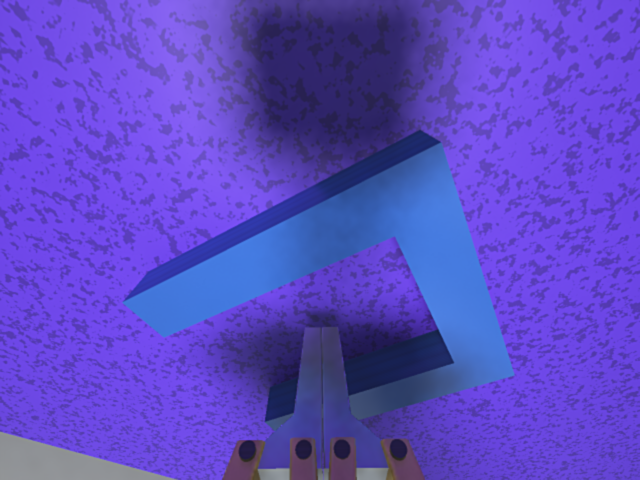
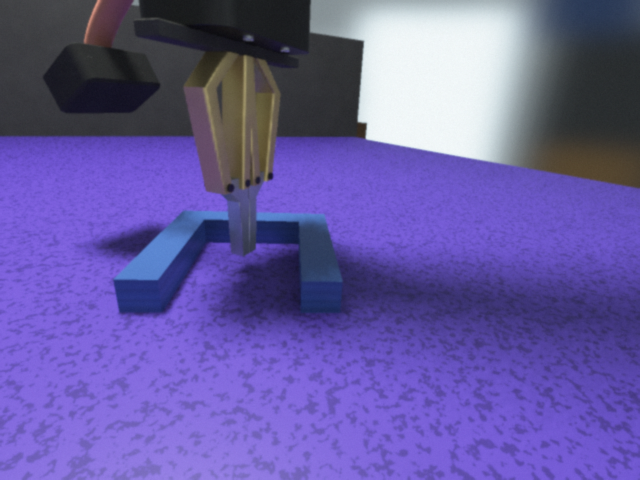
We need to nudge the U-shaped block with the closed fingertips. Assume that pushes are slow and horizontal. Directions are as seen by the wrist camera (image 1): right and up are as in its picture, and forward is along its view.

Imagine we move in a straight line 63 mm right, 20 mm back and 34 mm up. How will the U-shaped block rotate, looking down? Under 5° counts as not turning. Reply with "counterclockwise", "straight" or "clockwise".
straight
